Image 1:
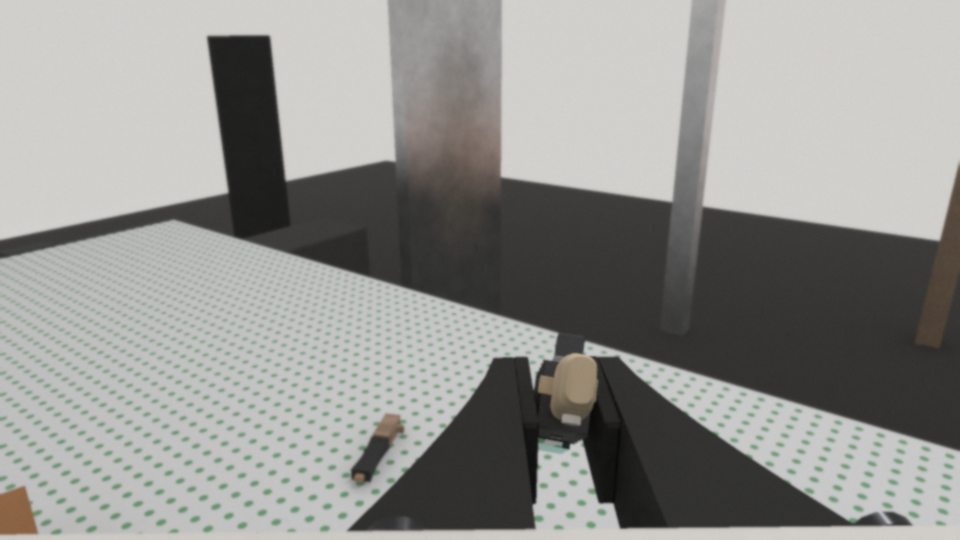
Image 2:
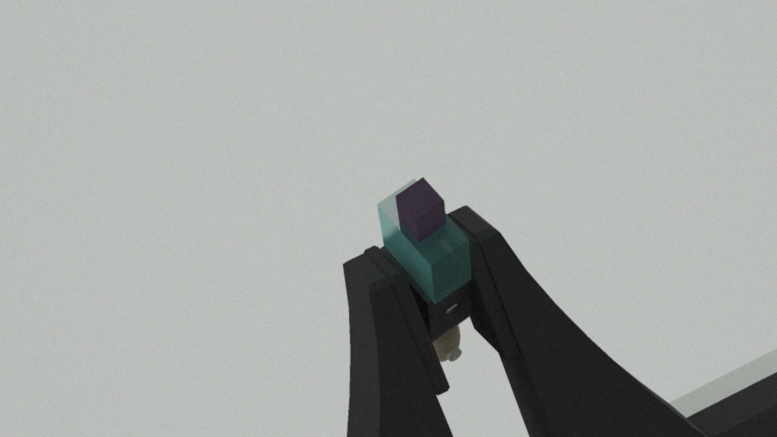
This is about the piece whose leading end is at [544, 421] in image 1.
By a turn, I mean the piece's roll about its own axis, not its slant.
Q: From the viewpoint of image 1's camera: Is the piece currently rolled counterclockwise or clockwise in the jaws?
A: clockwise
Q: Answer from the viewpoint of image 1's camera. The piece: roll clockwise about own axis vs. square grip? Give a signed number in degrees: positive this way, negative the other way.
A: 10
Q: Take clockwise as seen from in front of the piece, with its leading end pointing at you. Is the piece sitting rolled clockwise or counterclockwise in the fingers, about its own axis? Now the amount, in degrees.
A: counterclockwise, 10 deg
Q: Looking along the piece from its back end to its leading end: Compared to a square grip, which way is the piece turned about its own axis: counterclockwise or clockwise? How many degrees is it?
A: clockwise, 10 deg
